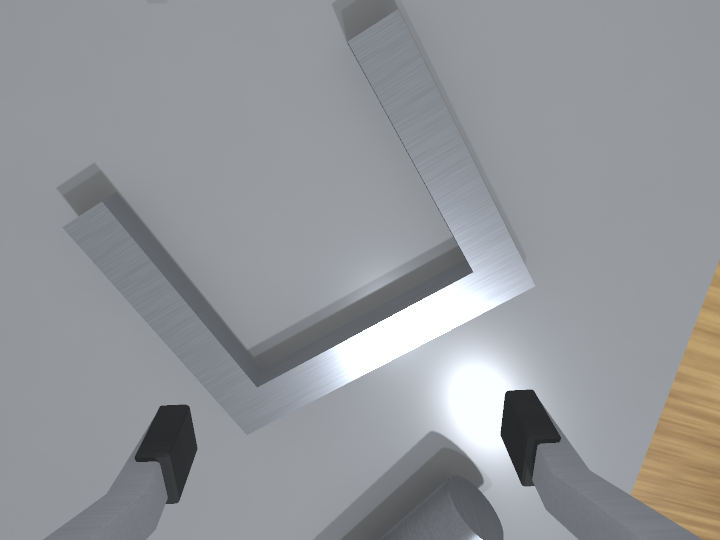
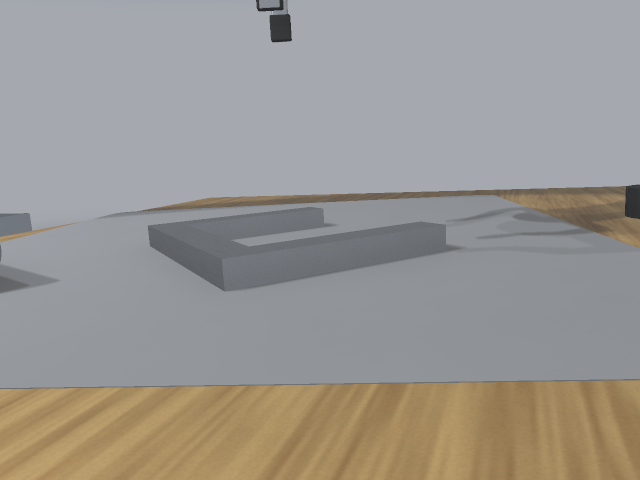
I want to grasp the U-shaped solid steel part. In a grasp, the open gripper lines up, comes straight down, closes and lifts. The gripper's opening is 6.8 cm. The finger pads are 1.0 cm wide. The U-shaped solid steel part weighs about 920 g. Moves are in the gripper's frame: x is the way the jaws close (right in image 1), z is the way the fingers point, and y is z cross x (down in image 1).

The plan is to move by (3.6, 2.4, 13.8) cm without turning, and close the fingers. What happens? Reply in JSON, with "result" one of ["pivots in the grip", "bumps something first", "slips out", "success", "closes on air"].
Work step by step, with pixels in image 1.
Open fingertips: (348, 270) and (486, 265)
Their height above the table: -0.8 cm
Way in: a finger hits the U-shaped solid steel part at (502, 273).
Answer: {"result": "bumps something first"}

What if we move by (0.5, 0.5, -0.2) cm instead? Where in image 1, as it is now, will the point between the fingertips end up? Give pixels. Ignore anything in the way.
(371, 444)

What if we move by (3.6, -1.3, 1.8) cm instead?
(492, 323)
